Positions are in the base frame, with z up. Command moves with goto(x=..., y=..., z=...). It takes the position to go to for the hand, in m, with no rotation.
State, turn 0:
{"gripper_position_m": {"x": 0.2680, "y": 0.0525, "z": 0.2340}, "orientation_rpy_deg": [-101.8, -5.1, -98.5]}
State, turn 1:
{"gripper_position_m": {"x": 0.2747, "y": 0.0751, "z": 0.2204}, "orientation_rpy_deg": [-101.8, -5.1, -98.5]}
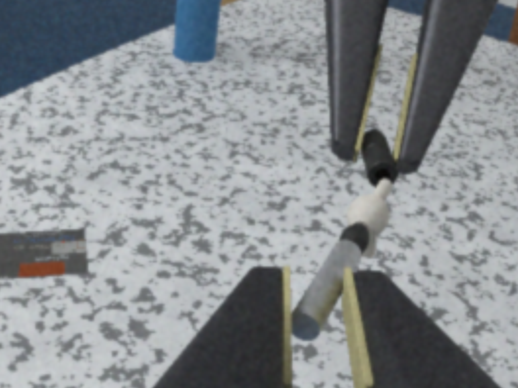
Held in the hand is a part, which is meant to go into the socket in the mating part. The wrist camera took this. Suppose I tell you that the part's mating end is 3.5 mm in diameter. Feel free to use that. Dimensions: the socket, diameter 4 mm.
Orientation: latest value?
[-101.8, -5.1, -98.5]

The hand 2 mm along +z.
goto(x=0.2747, y=0.0751, z=0.2224)
